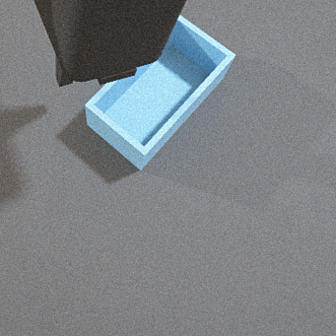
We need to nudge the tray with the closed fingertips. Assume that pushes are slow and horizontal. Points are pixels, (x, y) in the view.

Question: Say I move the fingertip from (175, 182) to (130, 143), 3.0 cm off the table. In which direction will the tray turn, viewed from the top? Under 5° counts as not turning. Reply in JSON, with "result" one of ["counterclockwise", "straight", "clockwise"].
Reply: {"result": "clockwise"}
